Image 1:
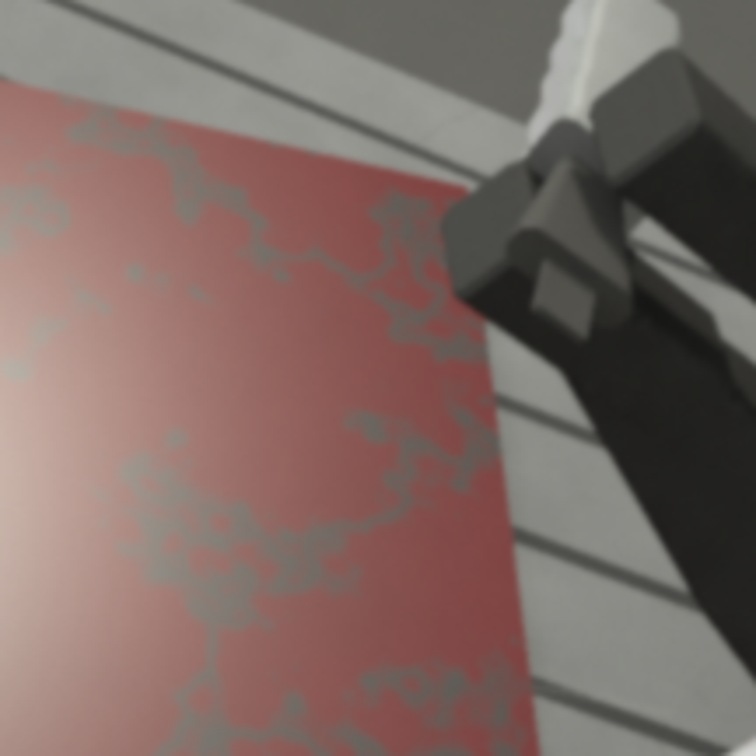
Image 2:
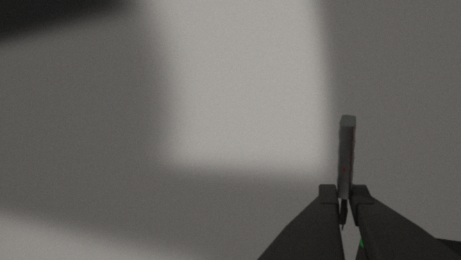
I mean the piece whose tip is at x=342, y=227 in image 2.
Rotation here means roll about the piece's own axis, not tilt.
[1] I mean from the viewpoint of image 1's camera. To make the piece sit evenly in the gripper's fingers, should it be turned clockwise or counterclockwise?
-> Clockwise
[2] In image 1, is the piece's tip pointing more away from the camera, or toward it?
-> Toward
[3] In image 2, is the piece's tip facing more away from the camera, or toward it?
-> Away
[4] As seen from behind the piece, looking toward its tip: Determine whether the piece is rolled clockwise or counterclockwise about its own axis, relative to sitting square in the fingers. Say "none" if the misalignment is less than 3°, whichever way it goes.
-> Clockwise
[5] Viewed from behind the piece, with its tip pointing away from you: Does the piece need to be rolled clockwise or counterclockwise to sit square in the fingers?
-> Counterclockwise
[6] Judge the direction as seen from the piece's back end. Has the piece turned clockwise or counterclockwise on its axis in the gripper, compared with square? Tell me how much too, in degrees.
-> Clockwise, 13°
